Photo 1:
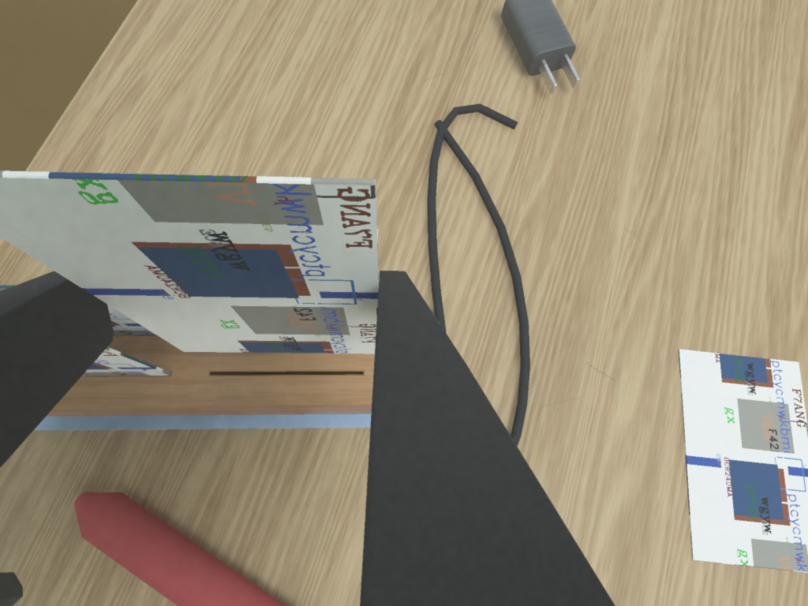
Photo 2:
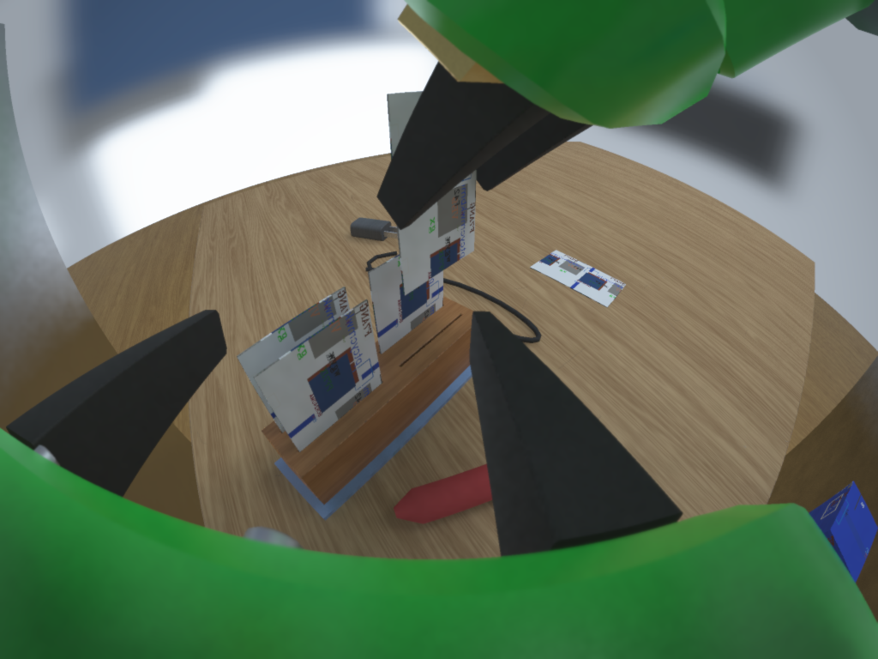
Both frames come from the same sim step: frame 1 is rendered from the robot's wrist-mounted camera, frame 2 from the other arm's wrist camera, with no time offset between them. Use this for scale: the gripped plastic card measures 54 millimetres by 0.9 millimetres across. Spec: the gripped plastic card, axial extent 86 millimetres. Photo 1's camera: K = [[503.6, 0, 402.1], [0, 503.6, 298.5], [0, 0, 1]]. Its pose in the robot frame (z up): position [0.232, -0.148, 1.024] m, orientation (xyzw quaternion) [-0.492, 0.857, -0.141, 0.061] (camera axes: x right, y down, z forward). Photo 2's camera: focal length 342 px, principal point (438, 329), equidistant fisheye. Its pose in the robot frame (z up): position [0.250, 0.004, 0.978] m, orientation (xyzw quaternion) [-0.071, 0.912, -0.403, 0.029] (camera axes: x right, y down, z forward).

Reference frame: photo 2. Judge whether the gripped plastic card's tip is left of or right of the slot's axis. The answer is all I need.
right

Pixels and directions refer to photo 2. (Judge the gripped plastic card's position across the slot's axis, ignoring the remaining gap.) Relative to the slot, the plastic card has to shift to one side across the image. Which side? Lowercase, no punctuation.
left

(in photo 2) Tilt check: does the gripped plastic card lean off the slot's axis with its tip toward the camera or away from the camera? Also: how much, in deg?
1° toward

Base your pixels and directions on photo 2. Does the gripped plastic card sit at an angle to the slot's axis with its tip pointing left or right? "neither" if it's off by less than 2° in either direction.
neither

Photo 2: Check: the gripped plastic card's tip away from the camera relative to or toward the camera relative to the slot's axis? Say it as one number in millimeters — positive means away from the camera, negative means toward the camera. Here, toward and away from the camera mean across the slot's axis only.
5

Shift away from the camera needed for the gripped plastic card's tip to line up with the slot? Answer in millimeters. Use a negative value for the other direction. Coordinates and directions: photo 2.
-5

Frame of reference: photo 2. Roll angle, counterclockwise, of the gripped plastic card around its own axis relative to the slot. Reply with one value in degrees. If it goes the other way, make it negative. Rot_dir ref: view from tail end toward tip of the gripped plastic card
-1

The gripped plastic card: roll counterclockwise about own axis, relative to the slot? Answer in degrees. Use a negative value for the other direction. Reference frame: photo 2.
-1

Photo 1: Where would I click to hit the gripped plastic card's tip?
(283, 351)

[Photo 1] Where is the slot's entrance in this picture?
(286, 372)

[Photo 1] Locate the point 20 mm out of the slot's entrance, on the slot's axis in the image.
(275, 362)

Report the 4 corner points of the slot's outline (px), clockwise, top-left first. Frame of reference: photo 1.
(212, 371), (360, 370), (360, 374), (212, 375)

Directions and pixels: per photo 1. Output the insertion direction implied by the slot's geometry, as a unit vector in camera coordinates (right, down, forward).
[-0.03, 0.30, 0.95]

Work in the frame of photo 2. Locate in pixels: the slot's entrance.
(432, 337)

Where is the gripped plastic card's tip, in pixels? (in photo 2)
(442, 270)

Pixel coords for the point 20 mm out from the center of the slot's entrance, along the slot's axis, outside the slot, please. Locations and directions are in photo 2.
(432, 310)

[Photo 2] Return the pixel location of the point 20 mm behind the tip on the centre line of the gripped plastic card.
(441, 234)

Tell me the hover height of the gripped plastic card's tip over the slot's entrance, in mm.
42

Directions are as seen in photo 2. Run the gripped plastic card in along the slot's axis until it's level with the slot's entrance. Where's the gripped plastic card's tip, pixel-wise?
(441, 332)

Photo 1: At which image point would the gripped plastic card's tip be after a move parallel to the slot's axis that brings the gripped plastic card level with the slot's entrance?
(305, 375)
